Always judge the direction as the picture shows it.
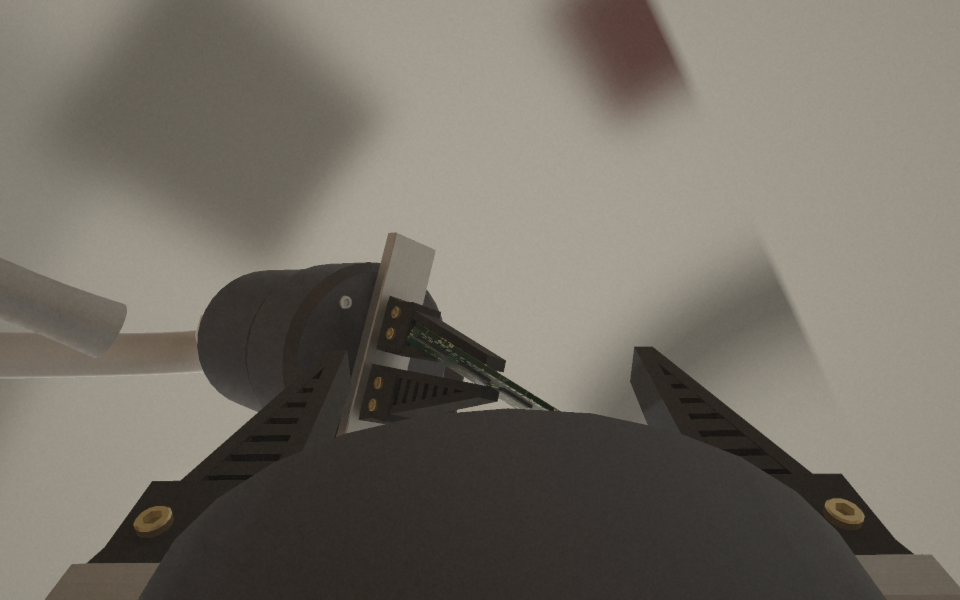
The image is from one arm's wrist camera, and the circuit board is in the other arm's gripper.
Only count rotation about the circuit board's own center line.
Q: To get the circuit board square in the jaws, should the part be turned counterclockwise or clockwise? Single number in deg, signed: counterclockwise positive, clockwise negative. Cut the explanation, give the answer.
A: 18
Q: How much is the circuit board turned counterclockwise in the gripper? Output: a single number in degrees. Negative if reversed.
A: -18
